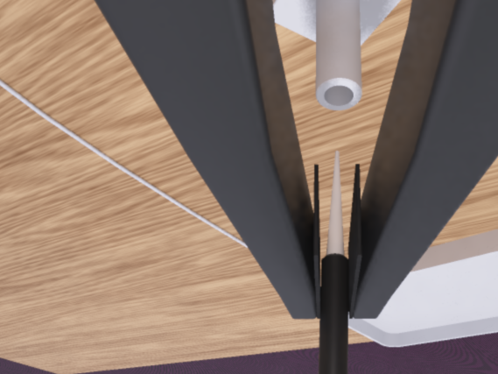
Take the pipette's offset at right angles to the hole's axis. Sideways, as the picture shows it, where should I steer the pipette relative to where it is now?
Further right
